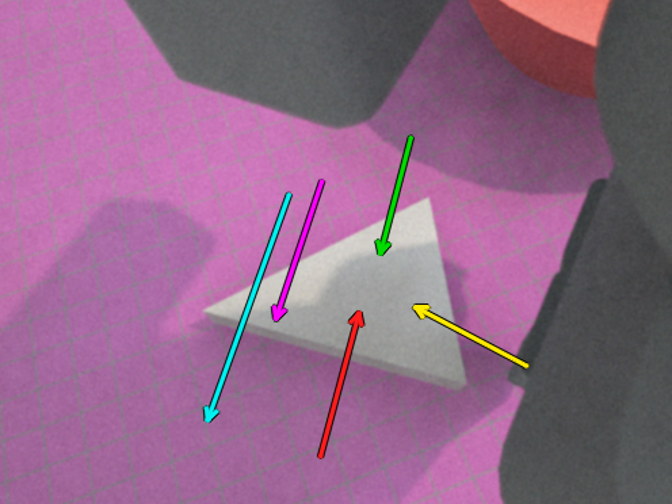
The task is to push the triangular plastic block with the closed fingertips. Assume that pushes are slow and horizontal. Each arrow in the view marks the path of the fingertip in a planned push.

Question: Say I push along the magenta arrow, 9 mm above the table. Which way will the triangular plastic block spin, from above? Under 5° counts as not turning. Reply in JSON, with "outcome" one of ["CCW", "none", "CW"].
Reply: {"outcome": "CCW"}
